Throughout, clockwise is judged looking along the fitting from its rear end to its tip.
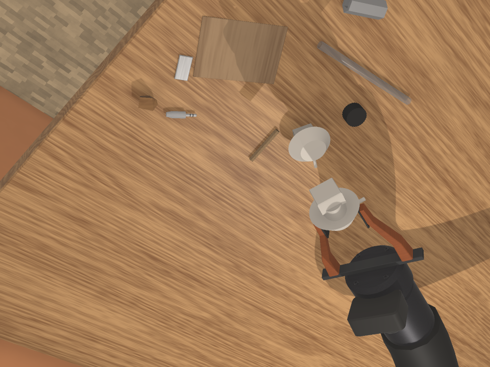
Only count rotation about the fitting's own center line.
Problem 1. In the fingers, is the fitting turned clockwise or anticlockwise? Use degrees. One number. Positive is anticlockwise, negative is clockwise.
-25
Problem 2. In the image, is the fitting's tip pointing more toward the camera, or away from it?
toward
